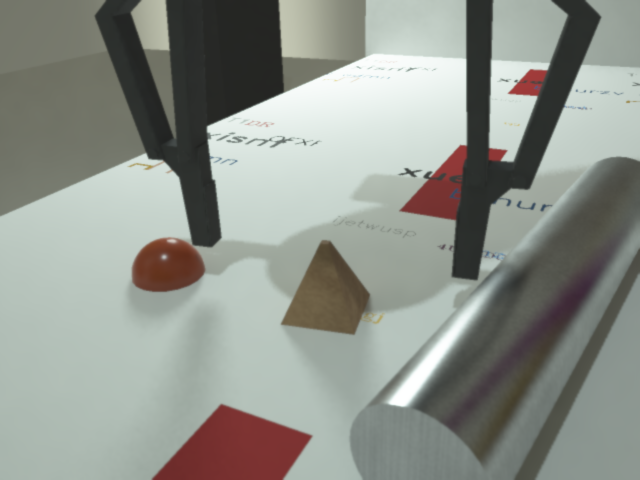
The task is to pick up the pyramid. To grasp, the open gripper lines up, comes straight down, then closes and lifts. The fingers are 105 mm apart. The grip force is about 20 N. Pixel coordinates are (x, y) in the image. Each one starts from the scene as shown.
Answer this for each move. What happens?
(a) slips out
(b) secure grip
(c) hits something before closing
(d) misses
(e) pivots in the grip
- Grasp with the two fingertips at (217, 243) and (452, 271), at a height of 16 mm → d
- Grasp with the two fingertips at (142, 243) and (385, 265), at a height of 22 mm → b
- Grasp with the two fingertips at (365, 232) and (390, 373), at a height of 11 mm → c
